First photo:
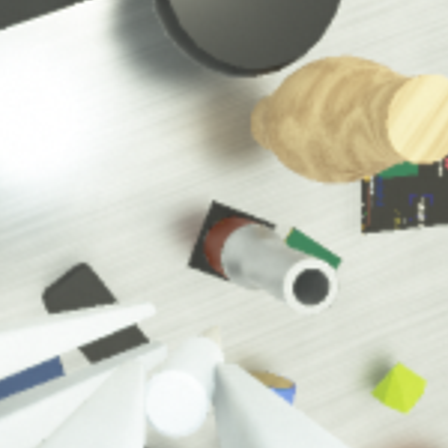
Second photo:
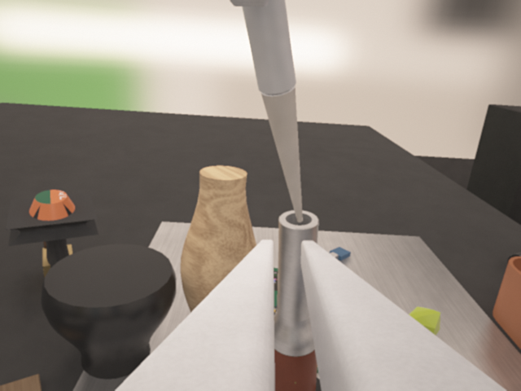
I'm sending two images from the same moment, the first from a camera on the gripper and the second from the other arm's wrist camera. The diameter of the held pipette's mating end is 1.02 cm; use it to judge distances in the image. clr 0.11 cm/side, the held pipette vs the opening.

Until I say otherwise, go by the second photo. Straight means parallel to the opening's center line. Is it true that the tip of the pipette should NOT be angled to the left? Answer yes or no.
no
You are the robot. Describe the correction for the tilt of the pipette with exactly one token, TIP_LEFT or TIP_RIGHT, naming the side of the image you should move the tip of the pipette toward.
TIP_LEFT
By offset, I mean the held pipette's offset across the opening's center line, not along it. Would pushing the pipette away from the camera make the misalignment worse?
No
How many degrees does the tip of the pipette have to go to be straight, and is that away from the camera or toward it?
14.5°, toward the camera
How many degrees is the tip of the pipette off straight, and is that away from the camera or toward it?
14.5°, away from the camera
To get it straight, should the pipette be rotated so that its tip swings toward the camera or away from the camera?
Toward the camera
